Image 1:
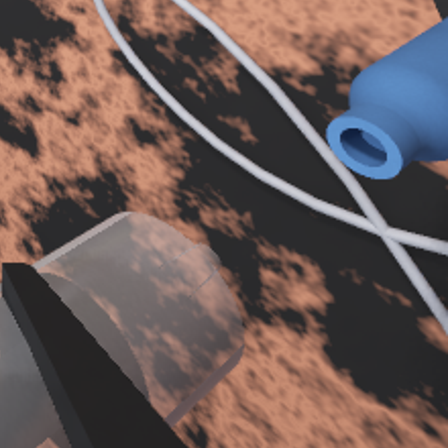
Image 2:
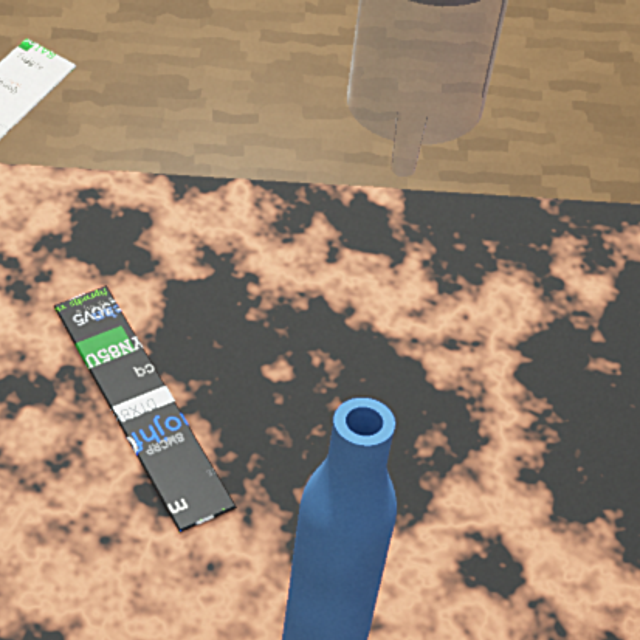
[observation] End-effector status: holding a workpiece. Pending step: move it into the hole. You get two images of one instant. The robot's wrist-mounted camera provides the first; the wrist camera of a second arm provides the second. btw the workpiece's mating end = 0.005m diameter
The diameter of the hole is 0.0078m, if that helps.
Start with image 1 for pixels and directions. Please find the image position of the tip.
(207, 257)
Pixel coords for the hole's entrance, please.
(362, 147)
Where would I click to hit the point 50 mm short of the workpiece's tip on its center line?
(28, 392)
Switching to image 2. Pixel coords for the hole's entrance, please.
(364, 421)
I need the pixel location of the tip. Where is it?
(402, 168)
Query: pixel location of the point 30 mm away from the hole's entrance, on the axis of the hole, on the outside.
(382, 322)
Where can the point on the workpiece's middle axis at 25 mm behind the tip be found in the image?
(425, 43)
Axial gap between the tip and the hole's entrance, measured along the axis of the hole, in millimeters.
67.9 mm
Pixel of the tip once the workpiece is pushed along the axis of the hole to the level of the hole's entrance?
(357, 421)
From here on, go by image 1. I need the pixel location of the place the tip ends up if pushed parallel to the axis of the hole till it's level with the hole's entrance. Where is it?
(354, 144)
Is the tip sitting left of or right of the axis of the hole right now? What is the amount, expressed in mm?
left, 1.4 mm
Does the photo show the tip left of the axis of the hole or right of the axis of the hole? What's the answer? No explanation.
left
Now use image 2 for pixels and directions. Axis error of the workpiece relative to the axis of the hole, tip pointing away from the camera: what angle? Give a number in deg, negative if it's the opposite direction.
0
